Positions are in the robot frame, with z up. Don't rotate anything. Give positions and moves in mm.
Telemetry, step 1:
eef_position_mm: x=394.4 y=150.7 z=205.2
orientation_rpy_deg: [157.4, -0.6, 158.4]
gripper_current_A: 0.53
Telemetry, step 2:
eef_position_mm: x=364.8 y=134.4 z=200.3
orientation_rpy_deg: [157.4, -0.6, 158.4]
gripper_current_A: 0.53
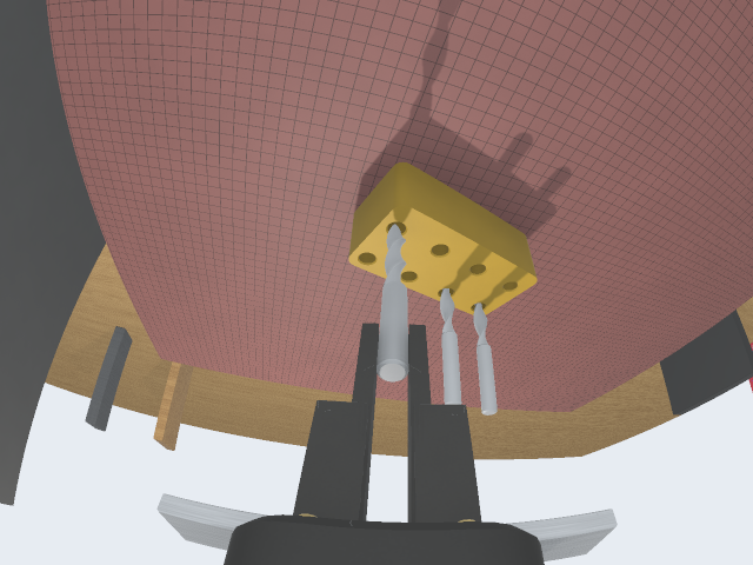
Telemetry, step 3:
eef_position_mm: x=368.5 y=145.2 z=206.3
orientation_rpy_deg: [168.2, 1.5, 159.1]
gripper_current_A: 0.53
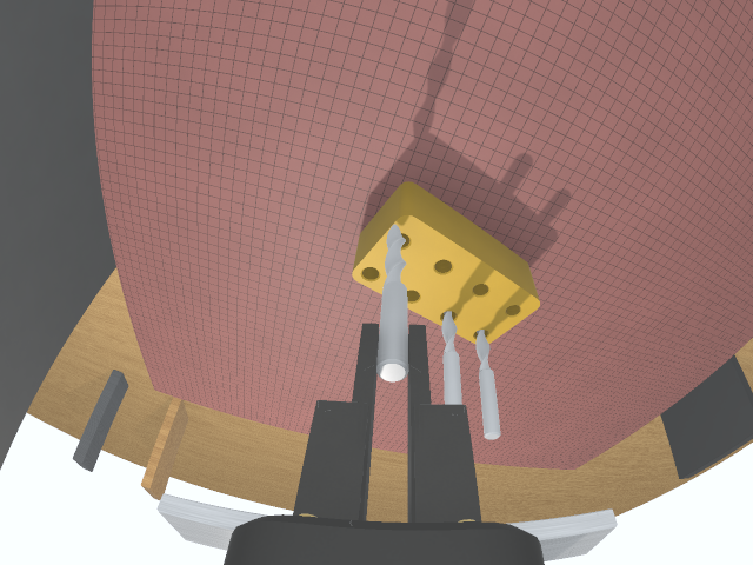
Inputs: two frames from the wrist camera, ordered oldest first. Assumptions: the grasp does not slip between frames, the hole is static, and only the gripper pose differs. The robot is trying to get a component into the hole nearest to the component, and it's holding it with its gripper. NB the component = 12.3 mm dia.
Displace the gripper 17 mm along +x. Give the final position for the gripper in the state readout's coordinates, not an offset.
x=385.5 y=145.2 z=206.3
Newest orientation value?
[168.2, 1.5, 159.1]
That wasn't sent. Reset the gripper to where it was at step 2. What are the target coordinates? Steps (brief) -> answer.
Now at x=368.5 y=145.2 z=206.3
Move by x=-3.7 y=-10.8 z=-6.0
x: 368.5 - 3.7 = 364.8
y: 145.2 - 10.8 = 134.4
z: 206.3 - 6.0 = 200.3
=> x=364.8 y=134.4 z=200.3
